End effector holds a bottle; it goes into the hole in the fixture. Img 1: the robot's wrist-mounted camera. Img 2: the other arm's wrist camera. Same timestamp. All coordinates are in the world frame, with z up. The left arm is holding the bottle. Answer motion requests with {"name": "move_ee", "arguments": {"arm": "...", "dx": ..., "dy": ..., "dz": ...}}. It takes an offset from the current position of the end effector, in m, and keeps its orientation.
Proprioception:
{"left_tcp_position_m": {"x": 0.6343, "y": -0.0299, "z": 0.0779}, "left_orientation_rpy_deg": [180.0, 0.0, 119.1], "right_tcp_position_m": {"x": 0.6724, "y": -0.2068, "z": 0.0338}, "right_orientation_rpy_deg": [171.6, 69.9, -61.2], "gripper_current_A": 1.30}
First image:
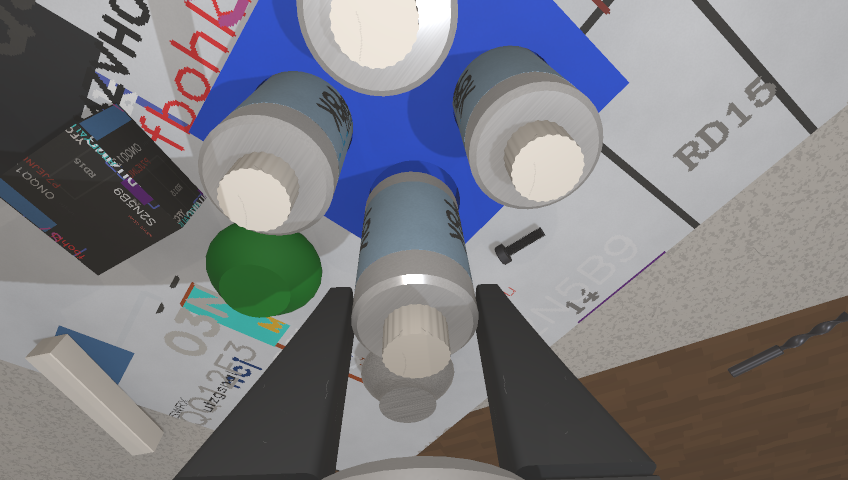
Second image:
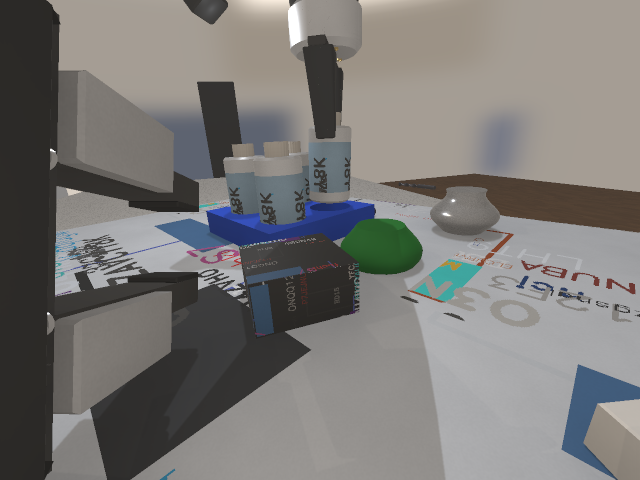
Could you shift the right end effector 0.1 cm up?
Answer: {"name": "move_ee", "arguments": {"arm": "right", "dx": 0.0000, "dy": 0.0000, "dz": 0.0010}}

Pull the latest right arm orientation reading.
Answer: [171.6, 69.9, -61.2]

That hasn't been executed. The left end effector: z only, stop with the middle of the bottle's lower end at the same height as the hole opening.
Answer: {"name": "move_ee", "arguments": {"arm": "left", "dx": 0.0000, "dy": 0.0000, "dz": -0.0074}}
